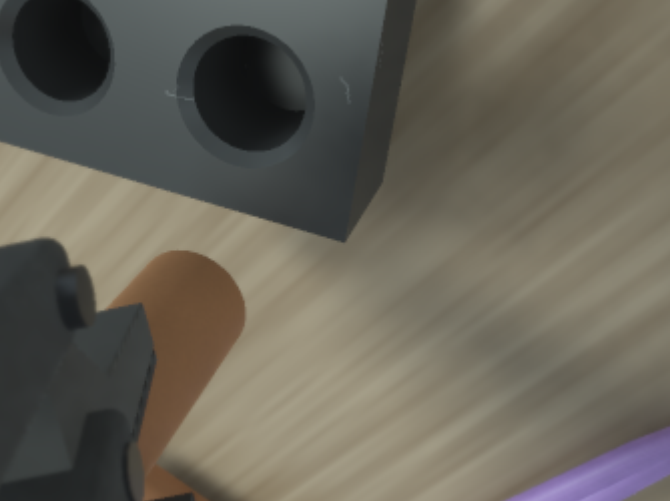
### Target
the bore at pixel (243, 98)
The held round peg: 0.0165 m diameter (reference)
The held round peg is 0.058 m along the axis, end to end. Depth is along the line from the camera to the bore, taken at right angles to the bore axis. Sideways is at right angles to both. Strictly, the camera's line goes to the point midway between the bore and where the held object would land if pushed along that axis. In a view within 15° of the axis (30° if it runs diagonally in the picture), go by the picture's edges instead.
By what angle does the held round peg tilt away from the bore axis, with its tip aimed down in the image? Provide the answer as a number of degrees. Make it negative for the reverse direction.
-2
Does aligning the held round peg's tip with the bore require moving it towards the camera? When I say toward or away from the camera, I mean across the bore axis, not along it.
yes
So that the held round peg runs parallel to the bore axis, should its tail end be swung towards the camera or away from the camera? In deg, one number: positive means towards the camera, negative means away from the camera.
2
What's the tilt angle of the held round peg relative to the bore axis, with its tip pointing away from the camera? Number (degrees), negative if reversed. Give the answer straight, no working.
-2
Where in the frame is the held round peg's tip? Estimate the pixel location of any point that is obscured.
(198, 294)
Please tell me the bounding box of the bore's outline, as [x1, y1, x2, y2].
[187, 38, 301, 155]
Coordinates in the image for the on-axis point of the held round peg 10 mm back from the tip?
(166, 334)
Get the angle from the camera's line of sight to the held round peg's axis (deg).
41
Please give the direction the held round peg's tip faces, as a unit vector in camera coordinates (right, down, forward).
[0.34, -0.32, 0.89]
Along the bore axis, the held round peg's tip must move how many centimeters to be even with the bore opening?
0.68 cm
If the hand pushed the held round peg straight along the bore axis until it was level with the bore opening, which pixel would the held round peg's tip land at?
(217, 272)
